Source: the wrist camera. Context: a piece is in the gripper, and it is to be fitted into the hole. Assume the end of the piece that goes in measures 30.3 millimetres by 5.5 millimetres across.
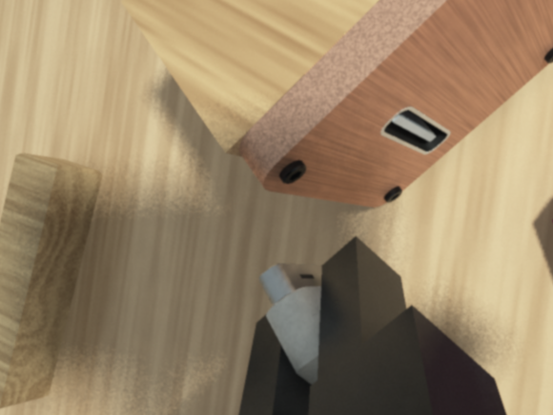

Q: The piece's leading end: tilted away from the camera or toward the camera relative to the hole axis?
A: Away
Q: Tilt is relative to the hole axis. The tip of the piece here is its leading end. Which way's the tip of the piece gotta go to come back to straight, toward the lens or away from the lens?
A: Toward
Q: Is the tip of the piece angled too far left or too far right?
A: Too far right
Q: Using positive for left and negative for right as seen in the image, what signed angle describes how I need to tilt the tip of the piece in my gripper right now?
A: 4°
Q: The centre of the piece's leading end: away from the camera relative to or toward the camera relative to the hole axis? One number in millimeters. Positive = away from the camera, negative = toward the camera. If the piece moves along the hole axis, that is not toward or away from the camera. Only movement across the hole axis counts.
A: 1.6
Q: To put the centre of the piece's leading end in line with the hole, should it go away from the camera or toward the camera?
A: Toward
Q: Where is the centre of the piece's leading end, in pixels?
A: (306, 272)
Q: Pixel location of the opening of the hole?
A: (418, 132)
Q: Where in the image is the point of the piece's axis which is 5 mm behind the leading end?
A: (318, 293)
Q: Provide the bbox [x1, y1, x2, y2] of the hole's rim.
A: [385, 109, 446, 151]
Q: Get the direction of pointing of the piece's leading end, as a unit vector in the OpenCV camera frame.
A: [-0.50, -0.79, 0.35]
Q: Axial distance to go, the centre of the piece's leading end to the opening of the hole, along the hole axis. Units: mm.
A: 8.6 mm
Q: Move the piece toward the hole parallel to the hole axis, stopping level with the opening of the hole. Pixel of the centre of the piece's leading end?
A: (283, 238)
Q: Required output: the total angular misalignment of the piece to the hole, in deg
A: 5
